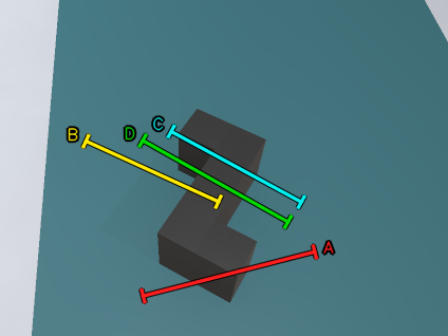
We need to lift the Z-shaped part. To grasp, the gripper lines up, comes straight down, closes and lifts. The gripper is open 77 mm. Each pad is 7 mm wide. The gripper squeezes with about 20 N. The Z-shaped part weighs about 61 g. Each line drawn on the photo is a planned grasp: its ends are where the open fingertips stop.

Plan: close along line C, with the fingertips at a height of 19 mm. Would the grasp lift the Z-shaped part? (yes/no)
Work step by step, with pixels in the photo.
Open fingertips: [171, 131] and [301, 202]
Way in: clear.
The fingers overlap it by 13 mm from their tips.
Width at the pads: 39 mm
Once gripped, the pads press on it head-on.
Weight: about 61 g
Center of mass: [212, 201], 25 mm horizontally from the middle of where it's gripped
The pads can hold that.
Answer: yes
